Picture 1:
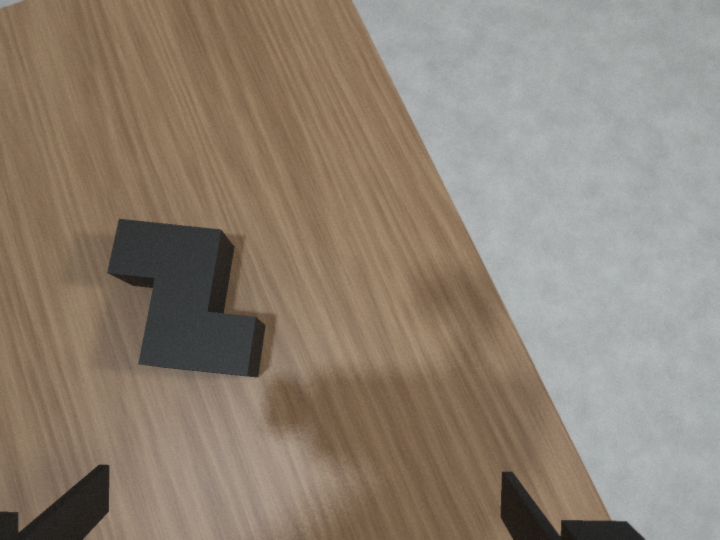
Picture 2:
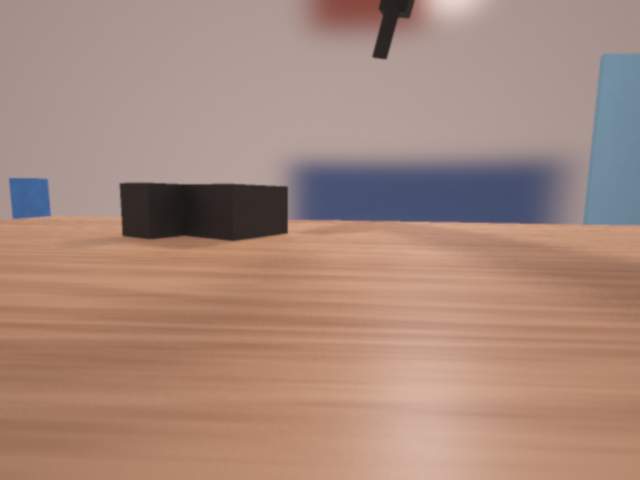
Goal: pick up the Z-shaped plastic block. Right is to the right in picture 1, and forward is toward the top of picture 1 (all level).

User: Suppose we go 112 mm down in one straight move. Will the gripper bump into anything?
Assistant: No.
